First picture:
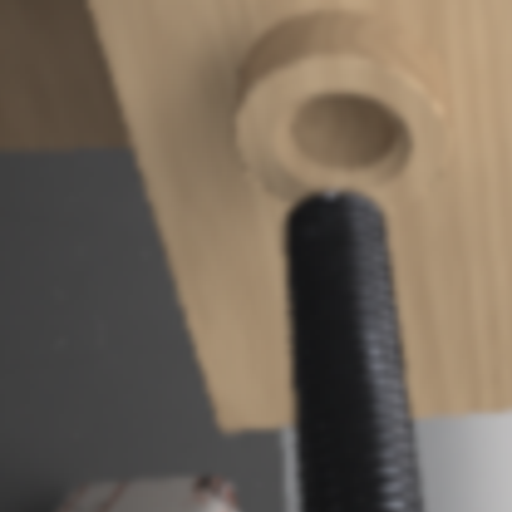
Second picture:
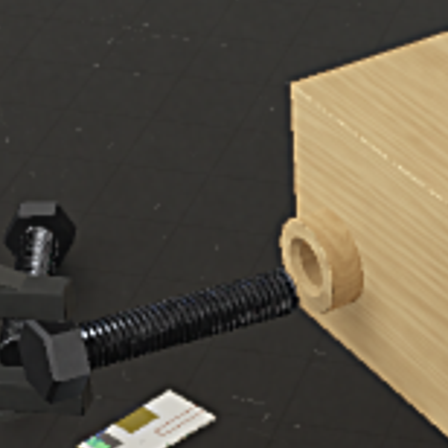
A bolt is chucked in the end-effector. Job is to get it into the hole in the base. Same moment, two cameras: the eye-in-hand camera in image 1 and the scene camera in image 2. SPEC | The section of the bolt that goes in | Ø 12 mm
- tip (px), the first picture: (334, 223)
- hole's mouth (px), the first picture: (343, 143)
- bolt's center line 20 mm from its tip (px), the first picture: (346, 352)
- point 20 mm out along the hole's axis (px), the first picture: (337, 265)
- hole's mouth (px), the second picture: (306, 266)
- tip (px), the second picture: (286, 290)
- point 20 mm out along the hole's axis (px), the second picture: (237, 292)
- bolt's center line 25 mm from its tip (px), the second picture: (199, 315)
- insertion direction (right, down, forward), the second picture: [0.82, -0.28, 0.50]
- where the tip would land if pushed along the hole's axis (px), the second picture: (316, 279)
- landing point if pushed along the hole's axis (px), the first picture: (337, 173)
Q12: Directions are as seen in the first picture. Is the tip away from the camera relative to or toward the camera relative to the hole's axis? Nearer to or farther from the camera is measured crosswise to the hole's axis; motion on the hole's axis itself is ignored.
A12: away
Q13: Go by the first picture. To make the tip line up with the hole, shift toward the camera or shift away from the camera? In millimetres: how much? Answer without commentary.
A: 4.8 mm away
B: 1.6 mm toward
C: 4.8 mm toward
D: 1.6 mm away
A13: C
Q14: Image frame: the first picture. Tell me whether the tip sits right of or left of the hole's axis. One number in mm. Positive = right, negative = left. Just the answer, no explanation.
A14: -0.6
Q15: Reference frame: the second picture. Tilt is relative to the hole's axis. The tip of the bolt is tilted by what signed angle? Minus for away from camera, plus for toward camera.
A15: -4°
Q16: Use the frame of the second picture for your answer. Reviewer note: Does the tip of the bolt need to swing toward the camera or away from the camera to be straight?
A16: The tip needs to swing 4° toward the camera.
